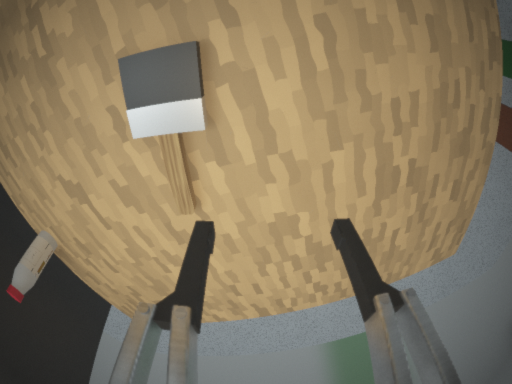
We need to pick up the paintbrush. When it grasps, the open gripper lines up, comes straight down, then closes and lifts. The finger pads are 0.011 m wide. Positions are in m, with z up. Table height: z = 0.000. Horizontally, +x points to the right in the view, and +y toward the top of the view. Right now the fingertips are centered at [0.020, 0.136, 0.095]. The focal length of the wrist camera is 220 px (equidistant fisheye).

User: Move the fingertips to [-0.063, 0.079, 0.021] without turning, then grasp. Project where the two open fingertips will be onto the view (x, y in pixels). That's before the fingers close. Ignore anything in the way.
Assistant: [151, 216] and [212, 218]

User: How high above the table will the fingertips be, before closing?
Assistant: 0.021 m

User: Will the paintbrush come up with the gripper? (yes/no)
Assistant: no

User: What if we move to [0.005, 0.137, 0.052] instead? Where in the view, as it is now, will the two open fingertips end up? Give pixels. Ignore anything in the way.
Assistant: [200, 183] and [293, 183]

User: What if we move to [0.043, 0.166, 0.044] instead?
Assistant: [255, 139] and [347, 142]
